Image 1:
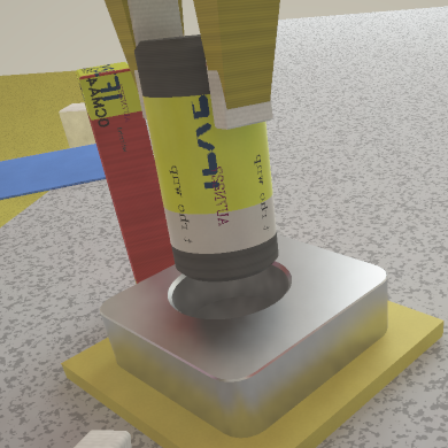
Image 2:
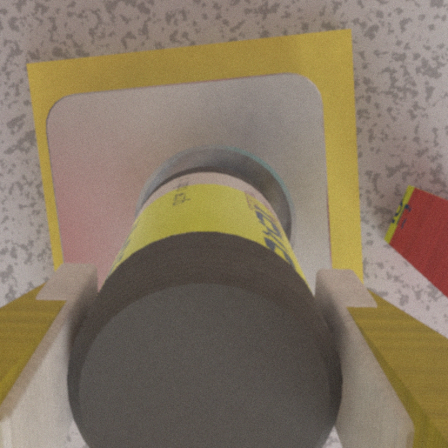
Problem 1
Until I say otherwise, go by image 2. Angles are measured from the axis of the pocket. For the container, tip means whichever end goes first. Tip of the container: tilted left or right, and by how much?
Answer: Left by 4°
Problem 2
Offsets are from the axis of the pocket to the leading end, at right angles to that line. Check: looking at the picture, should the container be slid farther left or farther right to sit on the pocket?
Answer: Farther right
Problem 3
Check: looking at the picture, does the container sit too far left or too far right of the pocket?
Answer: Too far left
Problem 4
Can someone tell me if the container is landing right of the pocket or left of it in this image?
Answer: It's landing left of it.
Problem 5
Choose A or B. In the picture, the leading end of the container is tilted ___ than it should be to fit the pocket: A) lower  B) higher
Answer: B
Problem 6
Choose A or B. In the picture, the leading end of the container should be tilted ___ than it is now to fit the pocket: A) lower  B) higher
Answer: A
